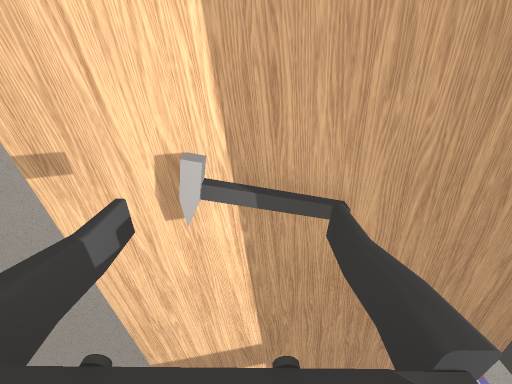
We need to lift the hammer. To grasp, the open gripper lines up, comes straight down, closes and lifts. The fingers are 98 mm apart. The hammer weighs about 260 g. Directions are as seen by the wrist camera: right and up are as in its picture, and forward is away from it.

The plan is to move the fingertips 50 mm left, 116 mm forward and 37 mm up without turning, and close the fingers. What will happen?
It's held firmly, and lifts cleanly.

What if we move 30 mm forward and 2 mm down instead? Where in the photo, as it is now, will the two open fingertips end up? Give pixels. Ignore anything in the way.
(157, 215) and (313, 218)

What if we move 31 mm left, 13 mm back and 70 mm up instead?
(41, 58) and (268, 65)

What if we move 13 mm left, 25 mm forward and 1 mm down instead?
(132, 214) and (293, 217)

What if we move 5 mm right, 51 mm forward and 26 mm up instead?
(178, 173) and (313, 176)

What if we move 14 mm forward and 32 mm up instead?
(144, 156) and (321, 161)

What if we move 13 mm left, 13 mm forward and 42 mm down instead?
(119, 290) and (298, 293)

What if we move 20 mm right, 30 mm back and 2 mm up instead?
(140, 221) and (411, 226)

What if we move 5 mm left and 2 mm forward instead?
(124, 216) and (318, 220)
